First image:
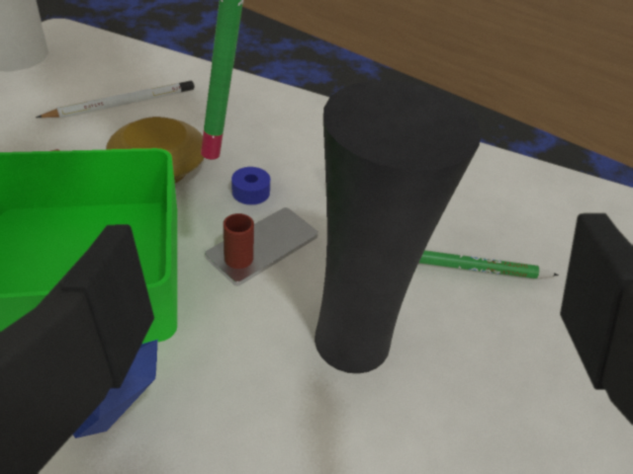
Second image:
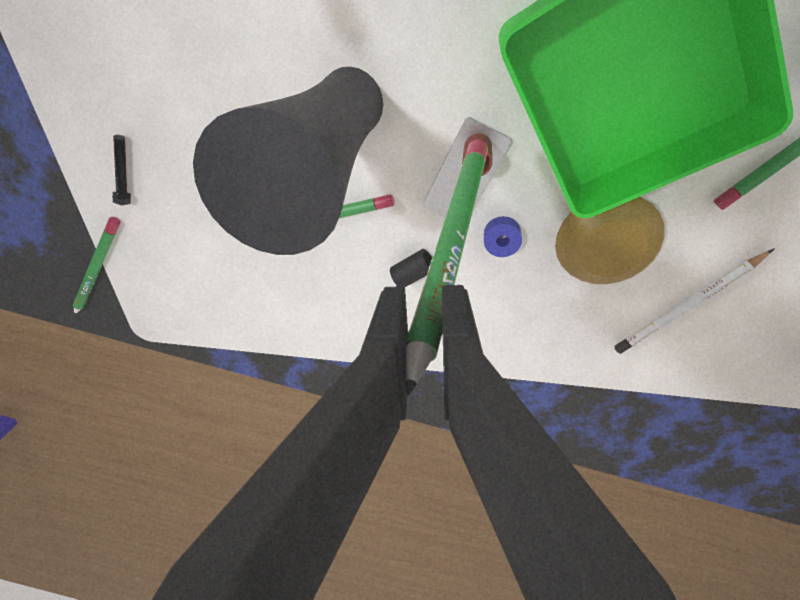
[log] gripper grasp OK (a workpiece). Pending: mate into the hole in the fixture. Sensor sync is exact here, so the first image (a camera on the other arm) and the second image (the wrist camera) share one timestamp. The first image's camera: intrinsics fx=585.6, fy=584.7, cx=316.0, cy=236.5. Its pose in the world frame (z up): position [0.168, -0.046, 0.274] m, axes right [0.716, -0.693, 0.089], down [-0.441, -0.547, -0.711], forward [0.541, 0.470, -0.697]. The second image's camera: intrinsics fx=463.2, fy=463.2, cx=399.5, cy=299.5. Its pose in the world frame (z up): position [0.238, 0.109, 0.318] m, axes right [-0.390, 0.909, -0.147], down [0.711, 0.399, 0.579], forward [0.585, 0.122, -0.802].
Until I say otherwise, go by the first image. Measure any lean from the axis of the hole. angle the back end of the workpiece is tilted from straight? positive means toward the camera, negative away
-3°

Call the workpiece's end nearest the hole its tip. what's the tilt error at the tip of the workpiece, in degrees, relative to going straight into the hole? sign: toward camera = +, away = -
+3°

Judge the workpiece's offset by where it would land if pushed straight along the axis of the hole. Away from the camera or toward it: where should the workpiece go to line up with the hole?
Away from it

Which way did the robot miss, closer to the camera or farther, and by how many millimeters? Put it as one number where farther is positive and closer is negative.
-27.6 mm

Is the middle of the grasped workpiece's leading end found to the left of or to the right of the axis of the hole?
Left

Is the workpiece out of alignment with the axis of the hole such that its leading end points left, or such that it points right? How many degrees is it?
9° left

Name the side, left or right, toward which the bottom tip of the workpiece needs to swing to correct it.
right
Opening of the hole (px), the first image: [238, 223]
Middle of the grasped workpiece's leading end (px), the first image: [210, 155]
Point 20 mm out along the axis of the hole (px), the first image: [238, 197]
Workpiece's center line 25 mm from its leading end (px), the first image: [216, 108]
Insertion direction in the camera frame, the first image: [-0.09, 0.71, 0.70]
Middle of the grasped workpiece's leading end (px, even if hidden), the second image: [478, 148]
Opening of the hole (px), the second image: [477, 162]
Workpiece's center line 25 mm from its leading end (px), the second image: [470, 174]
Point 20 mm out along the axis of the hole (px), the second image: [476, 174]
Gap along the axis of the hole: 70.3 mm
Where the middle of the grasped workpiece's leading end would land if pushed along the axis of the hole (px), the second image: [479, 109]
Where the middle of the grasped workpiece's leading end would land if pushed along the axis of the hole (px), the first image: [214, 257]
